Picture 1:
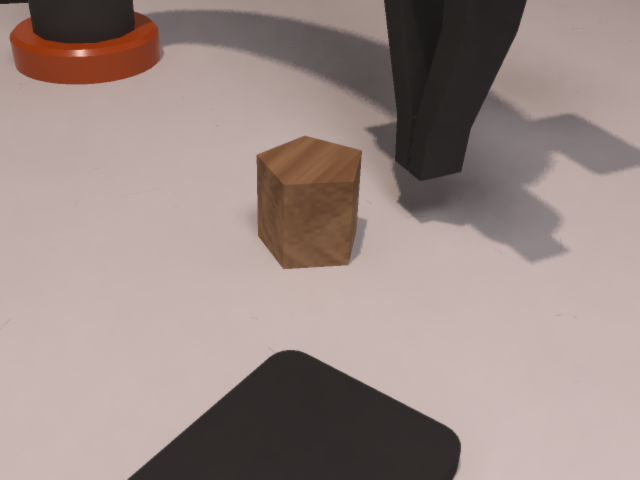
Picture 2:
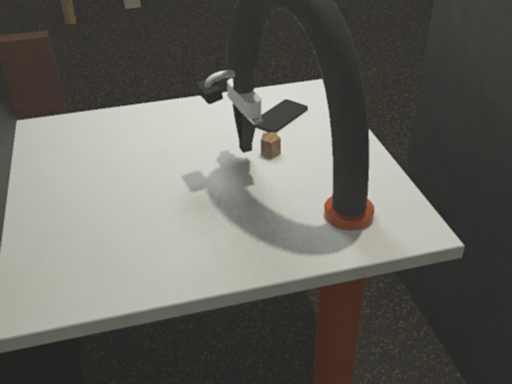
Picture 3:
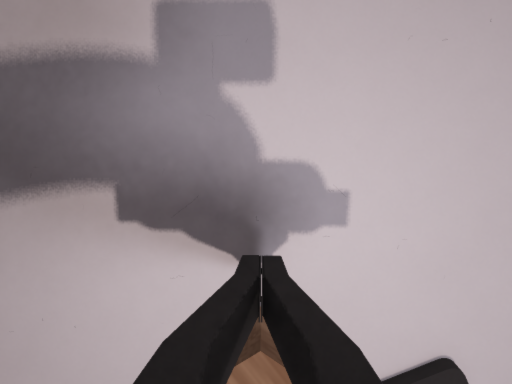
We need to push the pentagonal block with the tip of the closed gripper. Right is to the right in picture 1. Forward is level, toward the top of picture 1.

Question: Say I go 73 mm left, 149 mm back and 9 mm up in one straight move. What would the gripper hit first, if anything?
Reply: The pentagonal block
